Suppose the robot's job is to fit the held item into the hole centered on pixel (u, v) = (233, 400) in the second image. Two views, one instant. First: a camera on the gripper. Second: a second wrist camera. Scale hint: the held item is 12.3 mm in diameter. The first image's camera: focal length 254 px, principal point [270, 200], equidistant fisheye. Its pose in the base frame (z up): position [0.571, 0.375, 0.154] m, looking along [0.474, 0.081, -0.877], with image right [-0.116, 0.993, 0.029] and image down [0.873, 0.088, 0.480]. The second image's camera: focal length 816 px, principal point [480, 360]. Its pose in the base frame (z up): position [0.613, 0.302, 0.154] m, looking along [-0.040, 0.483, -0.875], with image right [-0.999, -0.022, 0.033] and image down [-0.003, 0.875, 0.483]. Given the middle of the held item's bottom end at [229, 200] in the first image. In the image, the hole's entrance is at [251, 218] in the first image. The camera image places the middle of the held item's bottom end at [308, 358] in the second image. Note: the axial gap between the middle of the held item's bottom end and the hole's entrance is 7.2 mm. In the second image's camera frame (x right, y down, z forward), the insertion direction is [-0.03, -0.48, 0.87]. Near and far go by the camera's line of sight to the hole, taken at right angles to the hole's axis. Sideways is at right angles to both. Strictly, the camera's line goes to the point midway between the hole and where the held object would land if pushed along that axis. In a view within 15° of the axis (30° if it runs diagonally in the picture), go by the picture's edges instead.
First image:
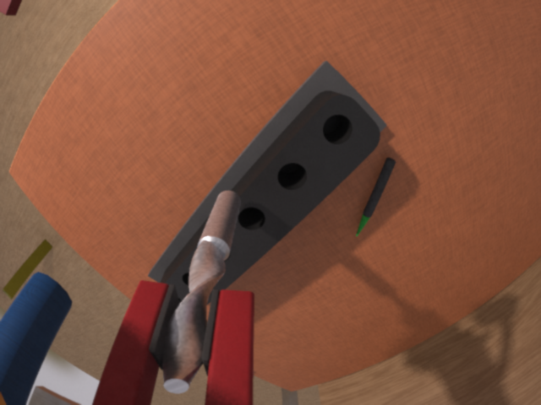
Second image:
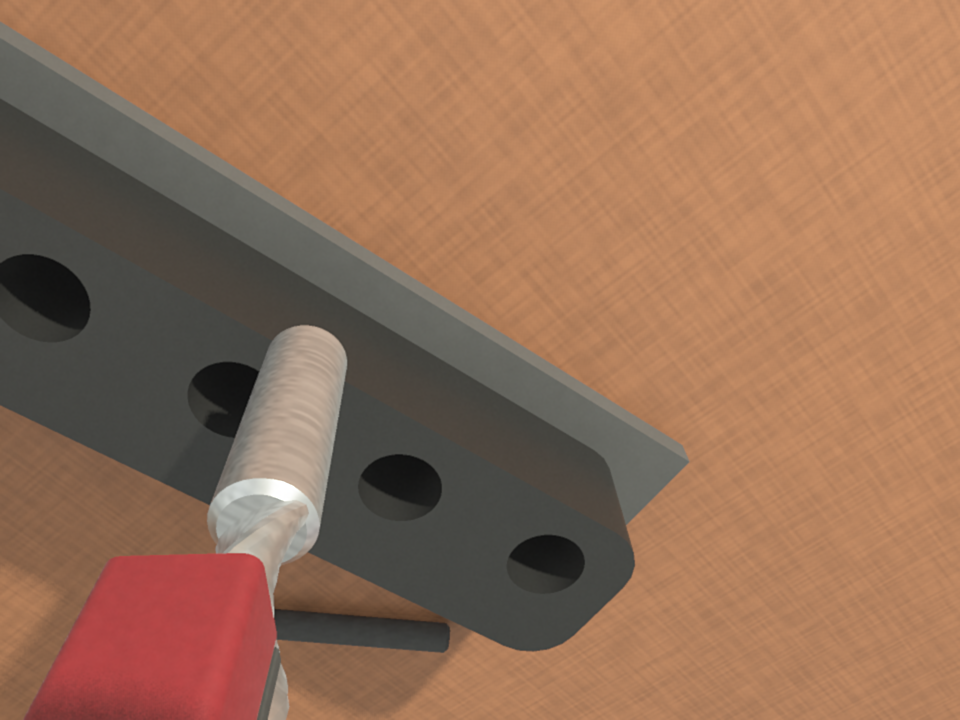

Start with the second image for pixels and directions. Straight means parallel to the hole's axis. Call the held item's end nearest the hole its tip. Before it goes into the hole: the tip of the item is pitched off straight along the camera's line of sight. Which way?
Away from the lens
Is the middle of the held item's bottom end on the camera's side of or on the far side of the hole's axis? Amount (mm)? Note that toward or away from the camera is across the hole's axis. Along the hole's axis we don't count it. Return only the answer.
Camera's side, 17 mm
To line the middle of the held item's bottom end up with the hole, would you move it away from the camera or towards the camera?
Away
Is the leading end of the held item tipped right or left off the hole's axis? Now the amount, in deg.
Left, 1°
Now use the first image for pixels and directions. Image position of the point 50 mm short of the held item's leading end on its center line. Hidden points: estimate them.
[208, 265]
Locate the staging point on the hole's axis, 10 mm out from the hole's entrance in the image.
[251, 229]
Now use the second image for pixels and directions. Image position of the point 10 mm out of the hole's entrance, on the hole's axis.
[219, 433]
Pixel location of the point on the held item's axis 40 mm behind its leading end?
[265, 516]
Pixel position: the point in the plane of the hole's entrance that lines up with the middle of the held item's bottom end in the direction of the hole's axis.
[314, 336]
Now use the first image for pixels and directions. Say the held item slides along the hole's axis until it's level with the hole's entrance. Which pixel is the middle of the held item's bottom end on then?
[230, 193]
